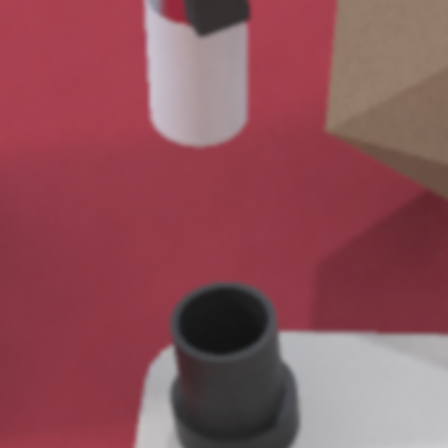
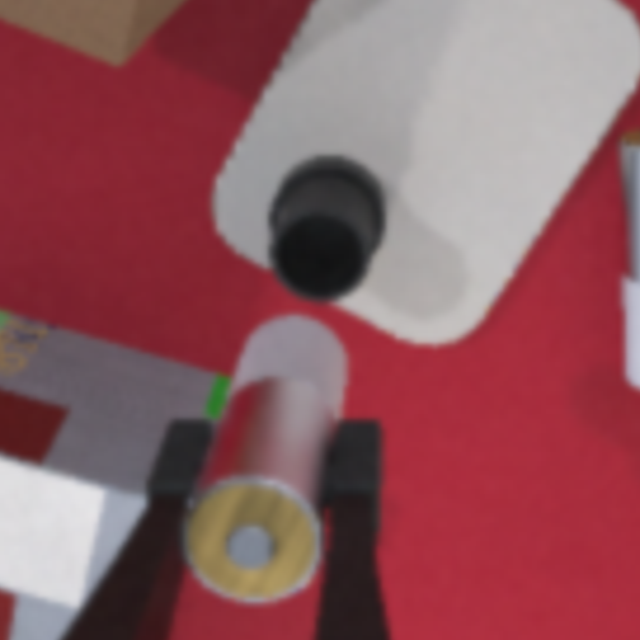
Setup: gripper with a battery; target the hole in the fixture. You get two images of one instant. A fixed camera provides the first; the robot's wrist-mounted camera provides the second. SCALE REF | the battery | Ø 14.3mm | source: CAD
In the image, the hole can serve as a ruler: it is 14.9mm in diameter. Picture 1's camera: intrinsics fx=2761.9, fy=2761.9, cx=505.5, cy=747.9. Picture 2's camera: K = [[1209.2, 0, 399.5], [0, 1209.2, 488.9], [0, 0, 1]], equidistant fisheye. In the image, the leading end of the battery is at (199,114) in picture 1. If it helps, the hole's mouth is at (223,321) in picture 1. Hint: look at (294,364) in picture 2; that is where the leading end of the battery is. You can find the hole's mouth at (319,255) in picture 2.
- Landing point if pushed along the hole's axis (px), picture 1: (228,319)
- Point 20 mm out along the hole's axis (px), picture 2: (309,300)
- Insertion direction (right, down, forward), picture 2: [0.02, -0.52, 0.85]
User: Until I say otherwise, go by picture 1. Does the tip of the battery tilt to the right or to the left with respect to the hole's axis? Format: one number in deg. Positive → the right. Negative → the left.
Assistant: -5
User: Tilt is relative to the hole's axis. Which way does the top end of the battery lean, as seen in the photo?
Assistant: Right
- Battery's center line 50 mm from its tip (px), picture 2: (251,543)
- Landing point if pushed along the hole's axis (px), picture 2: (319,250)
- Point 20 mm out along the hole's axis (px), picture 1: (210,234)
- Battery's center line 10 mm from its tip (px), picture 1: (197,63)
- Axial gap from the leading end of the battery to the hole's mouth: 45.0 mm
